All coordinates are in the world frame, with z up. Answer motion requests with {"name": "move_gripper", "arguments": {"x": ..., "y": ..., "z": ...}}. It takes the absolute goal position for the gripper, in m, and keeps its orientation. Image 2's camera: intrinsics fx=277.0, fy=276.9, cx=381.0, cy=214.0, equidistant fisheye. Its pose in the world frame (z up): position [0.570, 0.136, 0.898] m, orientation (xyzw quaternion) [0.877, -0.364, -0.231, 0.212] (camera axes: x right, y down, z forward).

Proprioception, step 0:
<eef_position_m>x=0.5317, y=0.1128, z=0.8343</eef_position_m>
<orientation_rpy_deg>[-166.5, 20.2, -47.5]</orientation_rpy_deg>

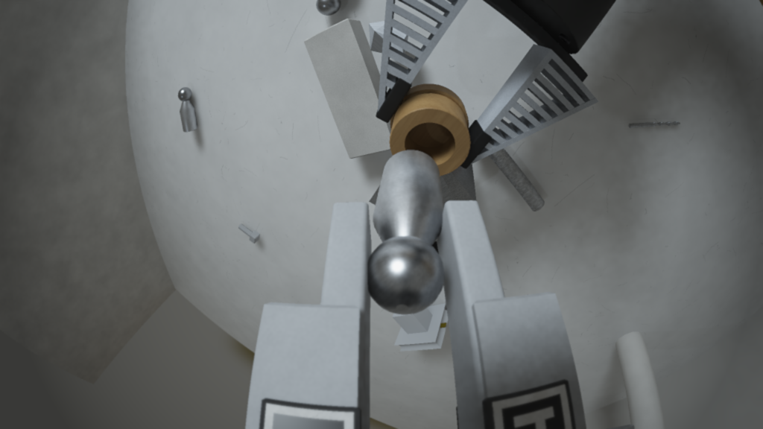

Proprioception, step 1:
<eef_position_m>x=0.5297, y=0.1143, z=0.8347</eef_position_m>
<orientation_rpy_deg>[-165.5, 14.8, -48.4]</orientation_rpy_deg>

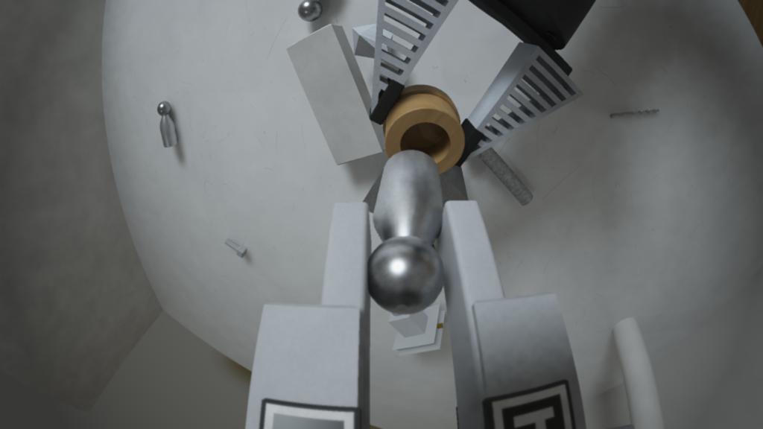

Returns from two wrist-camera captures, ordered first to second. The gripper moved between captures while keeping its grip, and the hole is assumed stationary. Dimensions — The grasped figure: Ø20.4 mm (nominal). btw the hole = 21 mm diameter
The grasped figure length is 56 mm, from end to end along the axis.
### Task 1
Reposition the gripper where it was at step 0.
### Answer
{"name": "move_gripper", "arguments": {"x": 0.5317, "y": 0.1128, "z": 0.8343}}
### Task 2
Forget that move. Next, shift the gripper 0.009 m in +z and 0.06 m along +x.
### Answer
{"name": "move_gripper", "arguments": {"x": 0.5897, "y": 0.1143, "z": 0.8437}}
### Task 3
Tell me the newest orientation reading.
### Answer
[-165.5, 14.8, -48.4]
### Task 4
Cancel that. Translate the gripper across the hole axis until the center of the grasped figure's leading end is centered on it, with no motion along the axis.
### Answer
{"name": "move_gripper", "arguments": {"x": 0.5355, "y": 0.1107, "z": 0.8337}}
